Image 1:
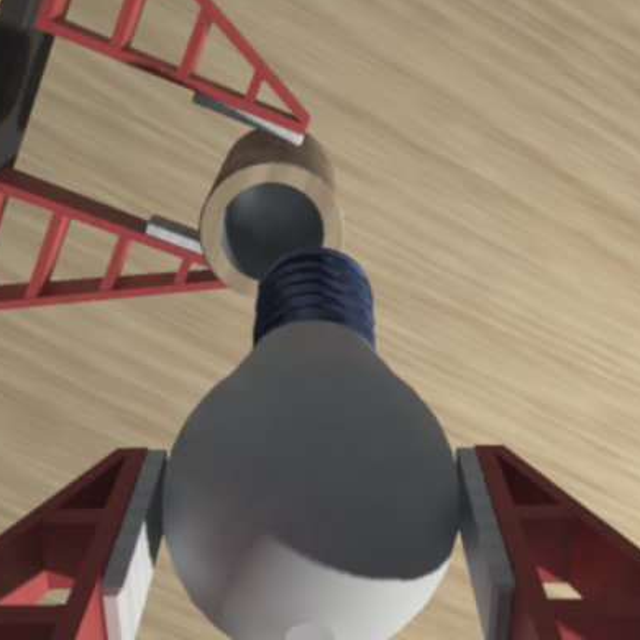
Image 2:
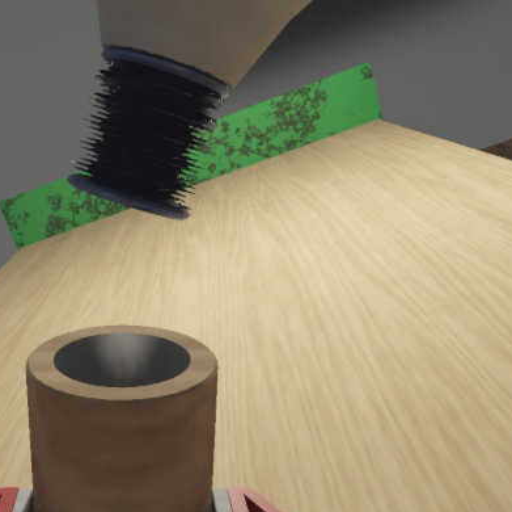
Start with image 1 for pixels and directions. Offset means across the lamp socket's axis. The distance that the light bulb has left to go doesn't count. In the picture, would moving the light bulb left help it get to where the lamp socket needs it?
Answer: Yes
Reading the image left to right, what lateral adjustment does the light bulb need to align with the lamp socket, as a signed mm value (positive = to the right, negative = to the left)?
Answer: -7 mm
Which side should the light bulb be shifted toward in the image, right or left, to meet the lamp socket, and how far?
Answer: Left, 7 mm
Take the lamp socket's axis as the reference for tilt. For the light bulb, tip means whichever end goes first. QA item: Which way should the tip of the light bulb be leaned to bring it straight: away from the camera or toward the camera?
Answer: The tip should be leaned 18° away from the camera.
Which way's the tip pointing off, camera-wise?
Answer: Toward the camera.
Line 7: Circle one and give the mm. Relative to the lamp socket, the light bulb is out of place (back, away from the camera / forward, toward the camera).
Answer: Back, away from the camera, 3 mm
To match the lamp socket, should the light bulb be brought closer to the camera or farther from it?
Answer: Closer
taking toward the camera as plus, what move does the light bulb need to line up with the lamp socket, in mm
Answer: +3 mm
